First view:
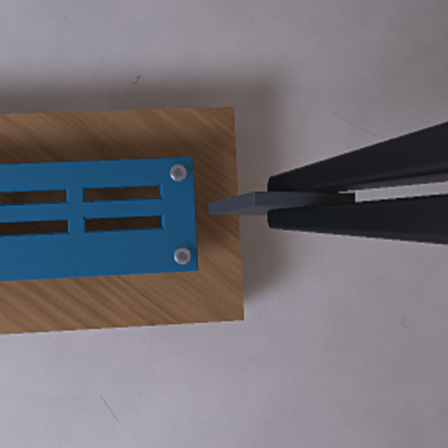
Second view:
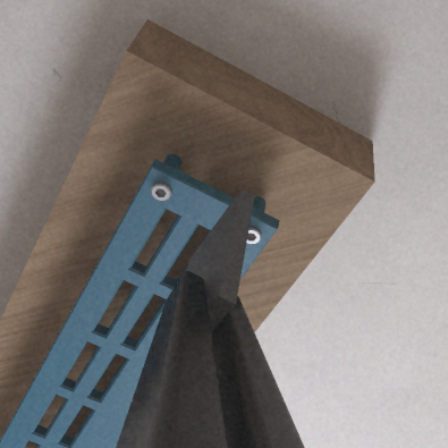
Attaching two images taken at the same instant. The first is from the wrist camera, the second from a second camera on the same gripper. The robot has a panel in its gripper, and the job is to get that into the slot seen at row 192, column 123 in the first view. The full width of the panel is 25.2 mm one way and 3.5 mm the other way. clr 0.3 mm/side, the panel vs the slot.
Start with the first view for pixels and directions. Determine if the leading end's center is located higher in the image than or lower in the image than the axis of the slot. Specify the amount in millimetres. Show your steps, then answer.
Leading end at (249, 209), slot at (123, 192)
Gap along the axis ≈ 23.9 mm
Pushed straight in, it lands at (225, 213)
Its miss has a component of 20.9 px down in the image
Scale that way ≈ 2.96 px/mm
Offset = 20.9 / 2.96 = 7.1 mm
Answer: lower, 7.1 mm

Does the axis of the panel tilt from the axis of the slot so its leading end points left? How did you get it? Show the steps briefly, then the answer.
Leading end at (249, 209)
30 mm back along its center line: (294, 201)
If it were straight, that would be at (290, 201)
The difference has a component of 4.4 px right
At about 3.93 px/mm, that's 4.4 / 3.93 = 1.1 mm
Its back end leans asin(1.1 / 30) = 2° that way, so its leading end points left
Answer: yes

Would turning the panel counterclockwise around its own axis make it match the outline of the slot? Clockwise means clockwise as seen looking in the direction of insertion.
yes
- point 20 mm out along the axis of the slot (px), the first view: (131, 186)
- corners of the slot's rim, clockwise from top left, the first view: (84, 187), (160, 184), (161, 197), (84, 200)
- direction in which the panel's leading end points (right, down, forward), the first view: [-0.11, 0.00, 0.99]
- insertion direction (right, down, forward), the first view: [-0.07, 0.00, 1.00]
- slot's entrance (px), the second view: (154, 243)
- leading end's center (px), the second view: (221, 228)
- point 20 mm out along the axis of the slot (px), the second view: (136, 292)
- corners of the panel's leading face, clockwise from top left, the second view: (241, 188), (254, 195), (202, 266), (189, 259)
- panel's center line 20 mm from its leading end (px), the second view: (207, 285)
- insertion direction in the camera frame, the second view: [0.08, -0.54, 0.84]
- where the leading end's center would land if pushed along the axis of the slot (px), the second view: (235, 172)

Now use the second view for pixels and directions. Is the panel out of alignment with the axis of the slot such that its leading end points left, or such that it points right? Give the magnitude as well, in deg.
0 deg

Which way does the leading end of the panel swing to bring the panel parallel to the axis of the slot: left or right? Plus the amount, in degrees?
0 deg
